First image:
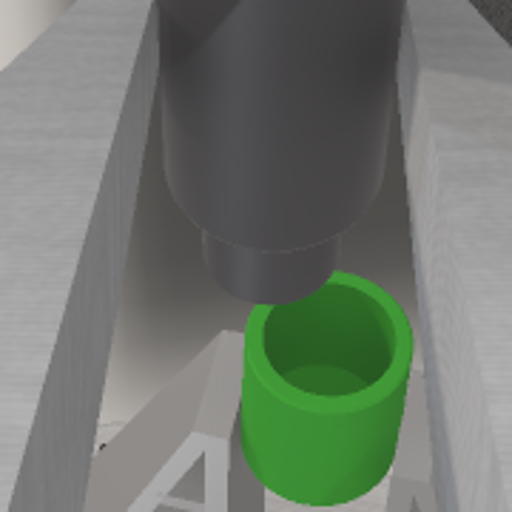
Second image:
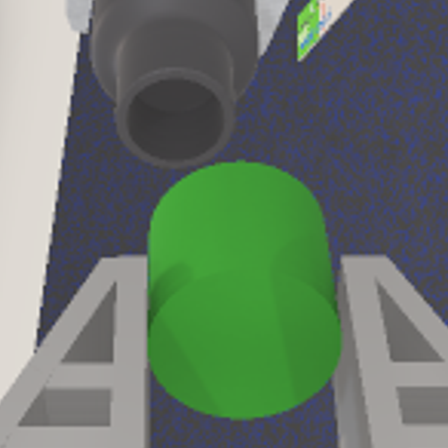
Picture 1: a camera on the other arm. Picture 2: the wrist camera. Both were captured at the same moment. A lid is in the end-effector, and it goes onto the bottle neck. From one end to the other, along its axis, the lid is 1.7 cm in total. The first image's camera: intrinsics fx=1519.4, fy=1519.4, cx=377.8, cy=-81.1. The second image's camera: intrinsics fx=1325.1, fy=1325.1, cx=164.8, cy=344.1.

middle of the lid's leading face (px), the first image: [329, 337]
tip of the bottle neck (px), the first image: [271, 247]
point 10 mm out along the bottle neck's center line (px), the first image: [269, 305]
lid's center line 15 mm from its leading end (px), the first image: [320, 419]
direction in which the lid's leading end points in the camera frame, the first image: [0.08, -0.77, -0.63]
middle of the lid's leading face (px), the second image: [236, 235]
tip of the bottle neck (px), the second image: [175, 120]
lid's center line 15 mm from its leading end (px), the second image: [243, 329]
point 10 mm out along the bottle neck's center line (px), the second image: [175, 176]
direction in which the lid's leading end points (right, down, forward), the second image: [0.00, -0.64, 0.77]
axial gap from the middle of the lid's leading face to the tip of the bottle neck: 17.0 mm
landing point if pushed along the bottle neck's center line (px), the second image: [230, 136]
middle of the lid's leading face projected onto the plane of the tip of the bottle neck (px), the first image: [338, 242]
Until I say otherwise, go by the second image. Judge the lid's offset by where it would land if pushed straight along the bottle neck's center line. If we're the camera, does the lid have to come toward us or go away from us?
toward us
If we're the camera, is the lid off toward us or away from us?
away from us
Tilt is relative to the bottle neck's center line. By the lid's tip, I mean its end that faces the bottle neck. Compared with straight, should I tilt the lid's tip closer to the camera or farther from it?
Closer to the camera.
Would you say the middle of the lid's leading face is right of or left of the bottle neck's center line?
right
